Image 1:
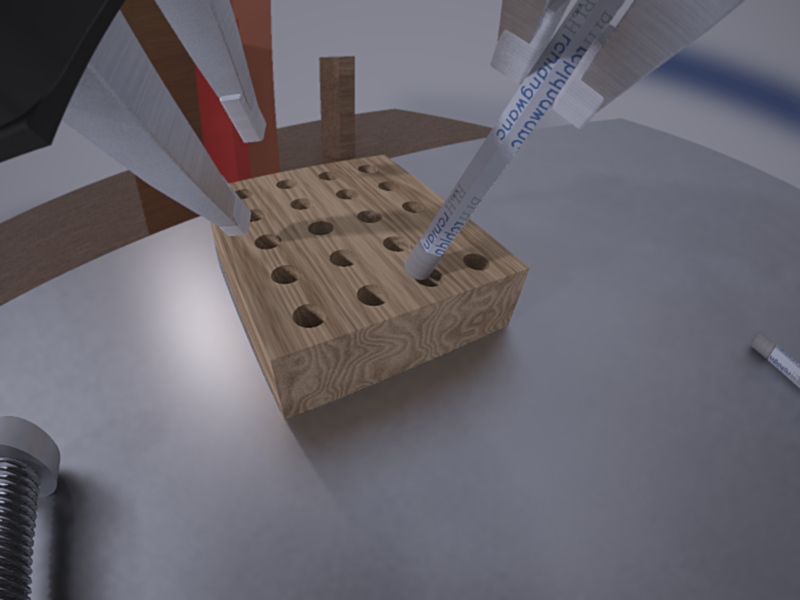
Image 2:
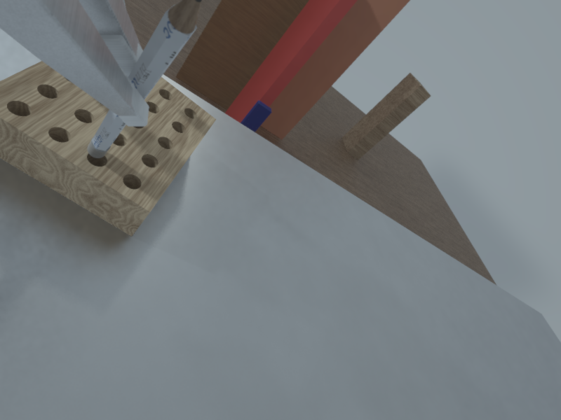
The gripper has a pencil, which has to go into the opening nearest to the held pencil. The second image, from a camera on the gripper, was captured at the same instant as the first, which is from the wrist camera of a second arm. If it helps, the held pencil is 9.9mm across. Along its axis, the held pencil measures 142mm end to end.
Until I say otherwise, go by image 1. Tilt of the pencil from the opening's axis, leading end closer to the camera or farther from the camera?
farther

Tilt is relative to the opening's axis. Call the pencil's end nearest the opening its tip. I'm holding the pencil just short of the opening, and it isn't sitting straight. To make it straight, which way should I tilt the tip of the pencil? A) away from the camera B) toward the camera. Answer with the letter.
B

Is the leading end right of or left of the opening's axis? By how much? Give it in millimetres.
left, 5 mm

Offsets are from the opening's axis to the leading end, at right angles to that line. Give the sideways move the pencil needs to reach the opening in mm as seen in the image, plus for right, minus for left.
+5 mm

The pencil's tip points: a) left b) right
a

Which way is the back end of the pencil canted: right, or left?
It's canted right.
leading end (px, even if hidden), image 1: (416, 270)
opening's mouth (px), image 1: (428, 277)
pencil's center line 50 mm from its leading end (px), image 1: (488, 164)
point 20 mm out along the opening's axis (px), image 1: (437, 230)
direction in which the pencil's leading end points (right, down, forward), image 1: [-0.38, 0.54, 0.75]
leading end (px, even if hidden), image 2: (96, 150)
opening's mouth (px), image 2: (97, 159)
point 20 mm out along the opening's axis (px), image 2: (107, 137)
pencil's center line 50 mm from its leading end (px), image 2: (117, 118)
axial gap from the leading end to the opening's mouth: 2 mm
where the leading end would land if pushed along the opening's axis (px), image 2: (95, 152)
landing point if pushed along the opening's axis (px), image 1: (415, 273)
